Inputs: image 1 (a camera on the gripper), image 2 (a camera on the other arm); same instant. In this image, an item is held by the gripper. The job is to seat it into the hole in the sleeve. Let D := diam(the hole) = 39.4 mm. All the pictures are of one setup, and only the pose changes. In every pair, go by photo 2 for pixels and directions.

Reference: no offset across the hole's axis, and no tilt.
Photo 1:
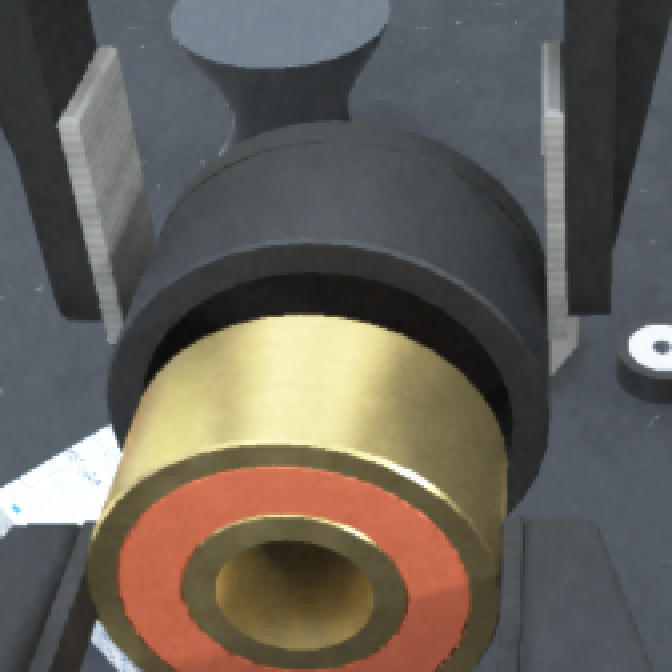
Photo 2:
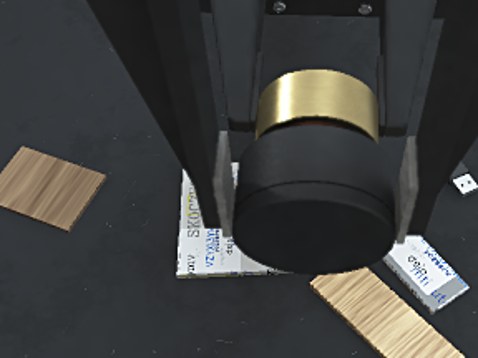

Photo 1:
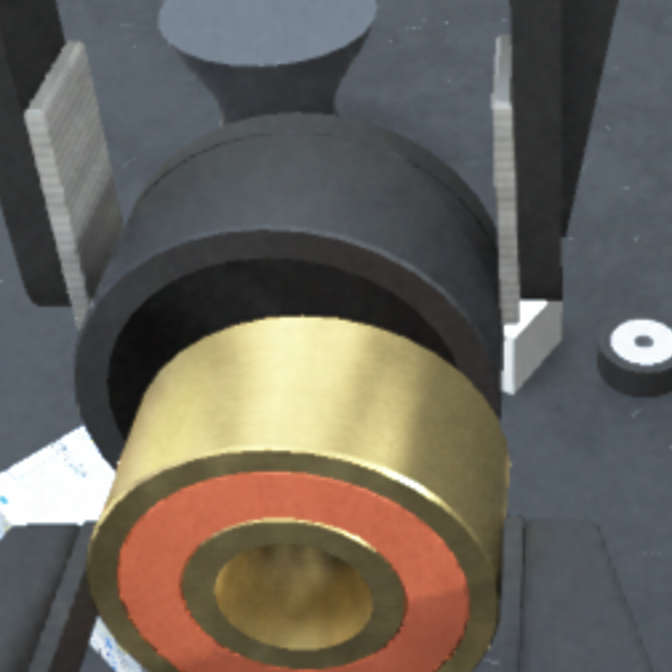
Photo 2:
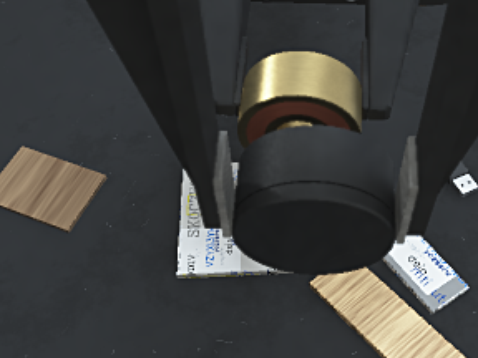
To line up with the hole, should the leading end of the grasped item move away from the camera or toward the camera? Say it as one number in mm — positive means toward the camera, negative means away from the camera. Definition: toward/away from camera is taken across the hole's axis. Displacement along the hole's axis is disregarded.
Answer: -2.0
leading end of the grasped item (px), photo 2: (298, 136)

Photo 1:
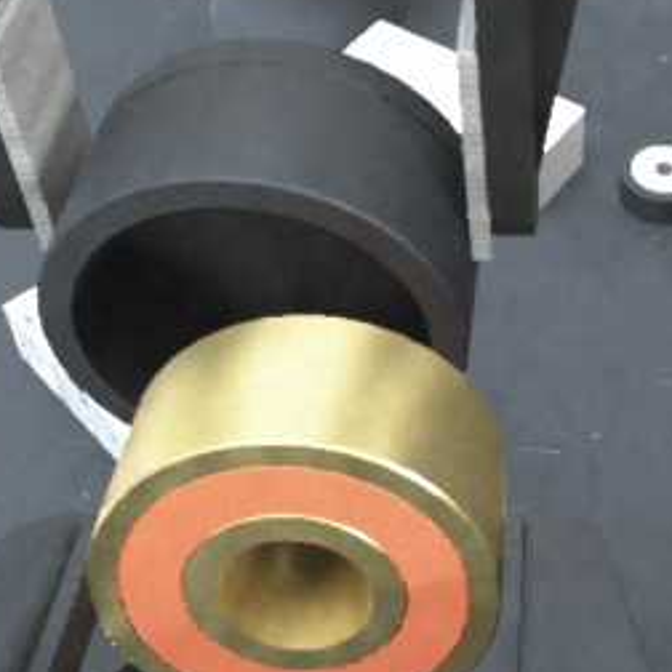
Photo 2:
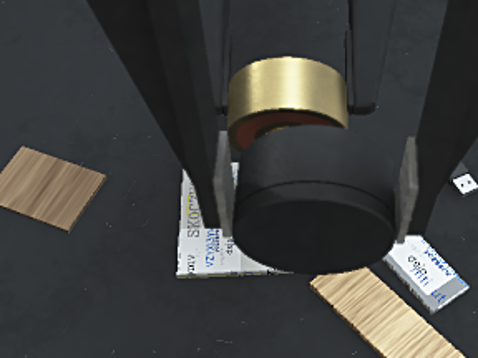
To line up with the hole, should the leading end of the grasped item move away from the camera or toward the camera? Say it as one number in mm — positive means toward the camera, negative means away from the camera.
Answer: 3.1
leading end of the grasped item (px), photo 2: (287, 137)
